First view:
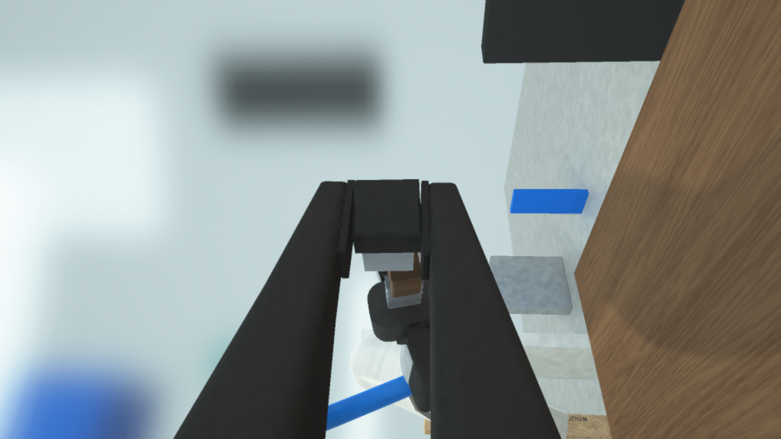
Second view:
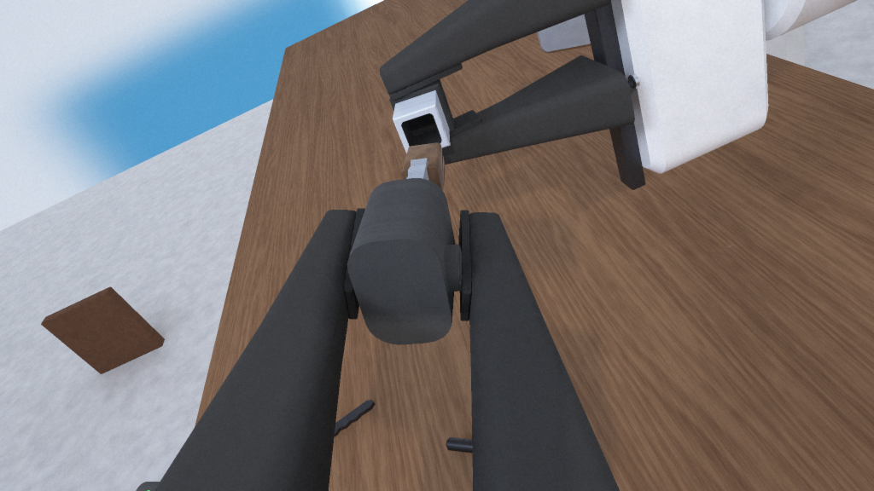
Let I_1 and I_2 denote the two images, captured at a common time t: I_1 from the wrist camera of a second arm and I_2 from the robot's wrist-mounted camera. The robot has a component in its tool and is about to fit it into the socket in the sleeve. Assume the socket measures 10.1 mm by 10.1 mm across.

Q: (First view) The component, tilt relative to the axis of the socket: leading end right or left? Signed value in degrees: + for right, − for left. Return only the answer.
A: 0
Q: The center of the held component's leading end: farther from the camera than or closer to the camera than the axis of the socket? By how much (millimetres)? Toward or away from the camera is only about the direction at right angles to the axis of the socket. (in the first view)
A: 0 mm
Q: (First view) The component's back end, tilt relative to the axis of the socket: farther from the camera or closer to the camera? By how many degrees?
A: Farther, 4 degrees
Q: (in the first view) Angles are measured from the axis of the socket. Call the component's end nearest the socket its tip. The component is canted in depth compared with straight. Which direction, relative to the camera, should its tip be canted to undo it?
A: Away from the camera
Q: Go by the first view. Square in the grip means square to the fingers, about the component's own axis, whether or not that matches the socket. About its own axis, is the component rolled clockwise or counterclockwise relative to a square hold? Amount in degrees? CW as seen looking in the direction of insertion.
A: Counterclockwise, 11 degrees
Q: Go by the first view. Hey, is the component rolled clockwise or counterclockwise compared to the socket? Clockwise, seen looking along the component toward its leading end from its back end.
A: Clockwise
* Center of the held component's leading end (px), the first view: [404, 264]
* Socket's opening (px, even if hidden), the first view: [388, 250]
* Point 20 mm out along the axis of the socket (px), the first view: [390, 278]
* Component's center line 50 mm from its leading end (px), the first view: [403, 310]
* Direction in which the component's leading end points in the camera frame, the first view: [-0.01, -0.45, -0.89]
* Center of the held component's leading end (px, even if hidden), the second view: [427, 158]
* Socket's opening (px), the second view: [421, 132]
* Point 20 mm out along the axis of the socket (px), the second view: [420, 160]
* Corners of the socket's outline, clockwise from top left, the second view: [400, 122], [432, 112], [443, 142], [411, 152]
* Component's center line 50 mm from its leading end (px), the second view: [407, 261]
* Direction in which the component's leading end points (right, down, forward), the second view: [0.06, -0.58, 0.82]
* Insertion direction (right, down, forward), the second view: [-0.01, -0.55, 0.83]
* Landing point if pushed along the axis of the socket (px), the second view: [427, 146]
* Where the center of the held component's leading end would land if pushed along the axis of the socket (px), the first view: [404, 250]
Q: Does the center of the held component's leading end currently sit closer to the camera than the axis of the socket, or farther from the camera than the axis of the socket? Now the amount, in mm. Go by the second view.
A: Farther, 4 mm
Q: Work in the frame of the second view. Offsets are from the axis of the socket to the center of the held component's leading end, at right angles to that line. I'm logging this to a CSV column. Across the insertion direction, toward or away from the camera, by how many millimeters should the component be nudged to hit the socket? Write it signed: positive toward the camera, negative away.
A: 4
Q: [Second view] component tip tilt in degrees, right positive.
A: 4
